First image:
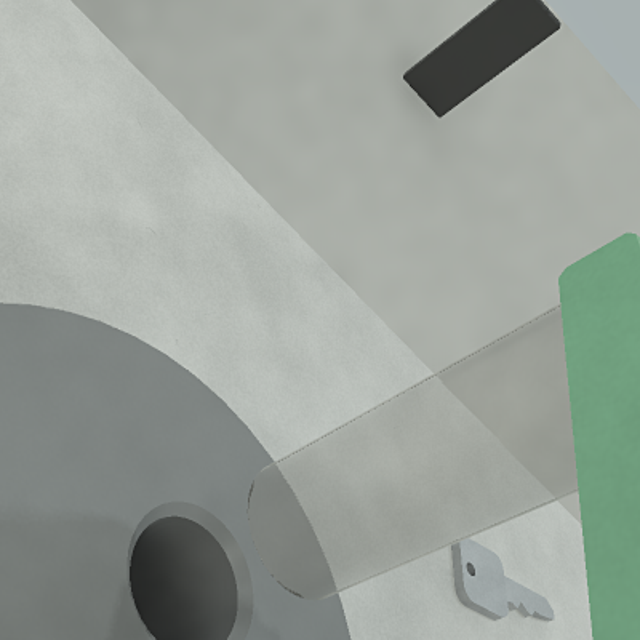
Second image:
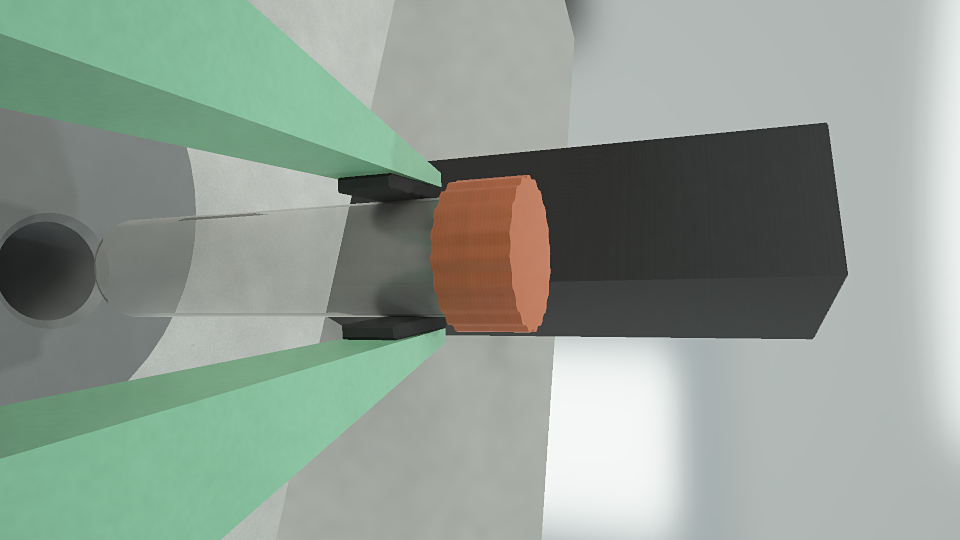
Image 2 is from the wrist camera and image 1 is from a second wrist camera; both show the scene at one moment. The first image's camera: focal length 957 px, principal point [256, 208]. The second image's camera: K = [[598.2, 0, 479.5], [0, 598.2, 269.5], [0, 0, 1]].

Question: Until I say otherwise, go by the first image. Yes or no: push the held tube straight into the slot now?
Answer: Yes. It's lined up and straight, so slide it straight in.
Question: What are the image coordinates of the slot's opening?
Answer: [192, 580]
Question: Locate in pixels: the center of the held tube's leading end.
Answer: [294, 531]
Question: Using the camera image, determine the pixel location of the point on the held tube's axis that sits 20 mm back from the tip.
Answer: [396, 481]
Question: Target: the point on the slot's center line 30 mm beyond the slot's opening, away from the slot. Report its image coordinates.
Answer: [324, 516]
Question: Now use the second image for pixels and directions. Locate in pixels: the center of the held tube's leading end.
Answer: [136, 268]
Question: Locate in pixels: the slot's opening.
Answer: [55, 270]
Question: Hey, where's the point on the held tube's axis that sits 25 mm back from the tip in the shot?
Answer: [233, 265]
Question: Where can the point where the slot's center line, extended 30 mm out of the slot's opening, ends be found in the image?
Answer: [159, 266]
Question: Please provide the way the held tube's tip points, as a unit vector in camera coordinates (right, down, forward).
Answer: [-0.94, 0.03, 0.34]
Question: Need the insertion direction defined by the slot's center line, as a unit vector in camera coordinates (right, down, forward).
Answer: [-0.94, 0.03, 0.34]
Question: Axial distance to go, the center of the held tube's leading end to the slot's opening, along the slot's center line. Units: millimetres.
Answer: 23.6 mm
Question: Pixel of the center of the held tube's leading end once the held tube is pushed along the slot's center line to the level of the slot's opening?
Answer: [55, 271]
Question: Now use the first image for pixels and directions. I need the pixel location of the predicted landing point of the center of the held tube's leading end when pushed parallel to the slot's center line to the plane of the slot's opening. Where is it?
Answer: [193, 580]
